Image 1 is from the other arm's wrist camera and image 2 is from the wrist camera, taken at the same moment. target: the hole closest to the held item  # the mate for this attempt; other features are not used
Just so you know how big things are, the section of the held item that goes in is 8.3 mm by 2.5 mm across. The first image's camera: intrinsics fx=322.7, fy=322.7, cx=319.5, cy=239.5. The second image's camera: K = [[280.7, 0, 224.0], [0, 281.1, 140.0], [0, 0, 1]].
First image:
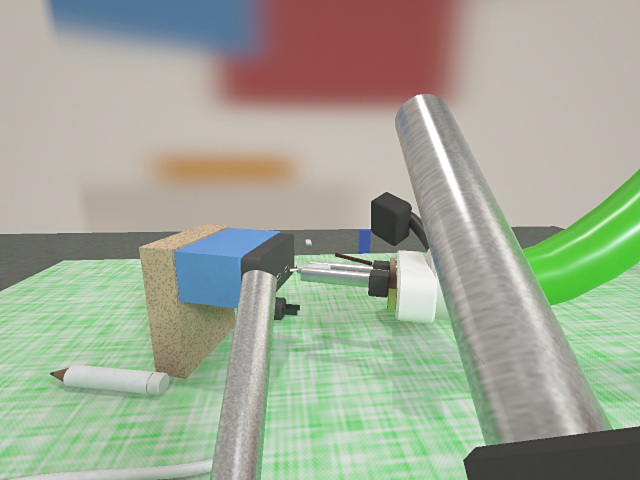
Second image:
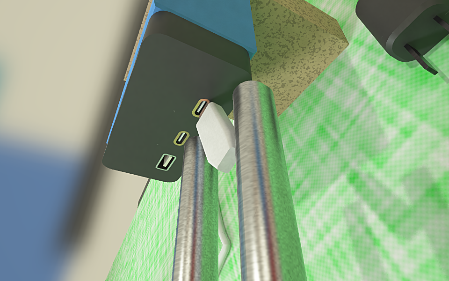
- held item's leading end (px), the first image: [289, 269]
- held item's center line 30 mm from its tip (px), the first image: [321, 267]

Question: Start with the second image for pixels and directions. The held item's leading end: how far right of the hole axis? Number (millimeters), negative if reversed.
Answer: 2

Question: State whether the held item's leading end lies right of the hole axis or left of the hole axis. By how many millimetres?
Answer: right, 2 mm
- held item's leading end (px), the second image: [205, 110]

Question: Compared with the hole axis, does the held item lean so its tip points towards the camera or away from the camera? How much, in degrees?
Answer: away, 25°

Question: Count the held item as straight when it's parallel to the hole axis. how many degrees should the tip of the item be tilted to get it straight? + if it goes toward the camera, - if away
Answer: +25°

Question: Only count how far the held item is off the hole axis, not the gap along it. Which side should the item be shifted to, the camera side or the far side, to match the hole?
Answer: The far side, 1 mm.
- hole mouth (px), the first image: [286, 268]
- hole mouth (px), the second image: [201, 108]
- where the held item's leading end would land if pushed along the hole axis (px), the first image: [287, 269]
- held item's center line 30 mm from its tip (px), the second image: [223, 147]
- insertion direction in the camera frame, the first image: [-0.97, -0.07, 0.21]
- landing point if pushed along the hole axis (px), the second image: [205, 106]

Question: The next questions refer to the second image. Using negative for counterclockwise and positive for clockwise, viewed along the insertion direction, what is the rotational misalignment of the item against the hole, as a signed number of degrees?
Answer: +7°
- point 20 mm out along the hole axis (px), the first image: [308, 270]
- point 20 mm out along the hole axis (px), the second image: [198, 149]

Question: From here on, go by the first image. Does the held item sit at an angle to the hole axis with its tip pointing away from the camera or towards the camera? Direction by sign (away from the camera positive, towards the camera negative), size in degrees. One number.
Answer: -25

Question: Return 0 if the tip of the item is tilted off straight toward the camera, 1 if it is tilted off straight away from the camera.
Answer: 0

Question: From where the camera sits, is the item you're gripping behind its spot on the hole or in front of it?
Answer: Behind

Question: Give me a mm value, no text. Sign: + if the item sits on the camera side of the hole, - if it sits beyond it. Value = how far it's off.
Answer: -2
